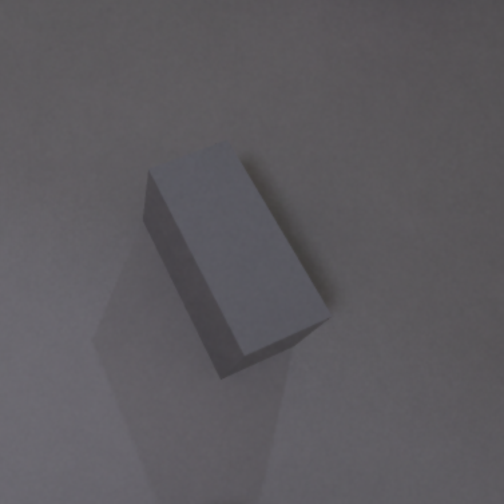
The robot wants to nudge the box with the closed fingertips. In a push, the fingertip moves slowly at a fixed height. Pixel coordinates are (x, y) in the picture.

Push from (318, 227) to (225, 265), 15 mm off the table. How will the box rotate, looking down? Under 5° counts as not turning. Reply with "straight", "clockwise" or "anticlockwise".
straight
